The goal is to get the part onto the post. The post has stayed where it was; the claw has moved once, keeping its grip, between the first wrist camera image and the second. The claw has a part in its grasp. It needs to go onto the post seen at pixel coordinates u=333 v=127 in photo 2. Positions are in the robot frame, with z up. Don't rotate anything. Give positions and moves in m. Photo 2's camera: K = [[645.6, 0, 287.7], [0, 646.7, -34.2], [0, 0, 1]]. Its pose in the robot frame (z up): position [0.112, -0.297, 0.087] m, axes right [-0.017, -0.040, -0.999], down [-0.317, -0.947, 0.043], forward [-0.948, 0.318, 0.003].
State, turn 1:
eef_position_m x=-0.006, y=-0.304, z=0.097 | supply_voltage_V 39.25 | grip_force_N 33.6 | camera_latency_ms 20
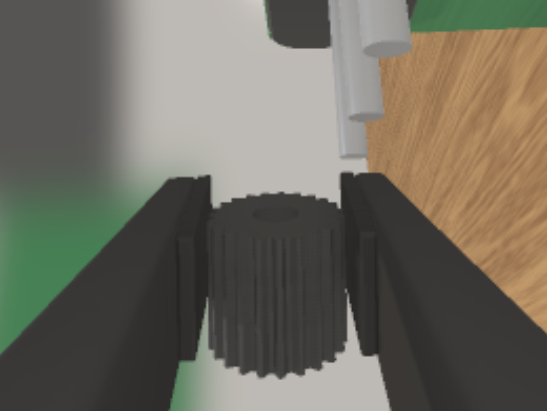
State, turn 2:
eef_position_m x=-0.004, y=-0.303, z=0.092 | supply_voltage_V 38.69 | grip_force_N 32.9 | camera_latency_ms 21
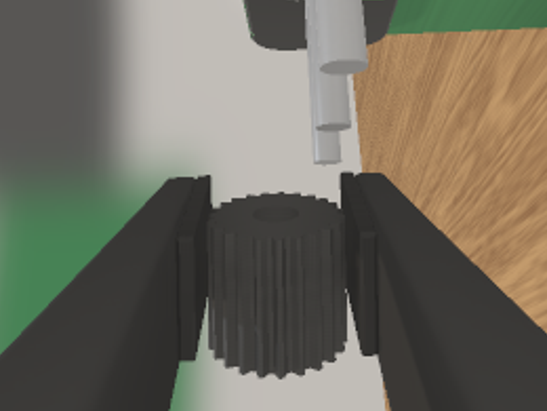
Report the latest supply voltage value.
38.69 V
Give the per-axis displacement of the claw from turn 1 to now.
x=0.002, y=0.001, z=-0.005
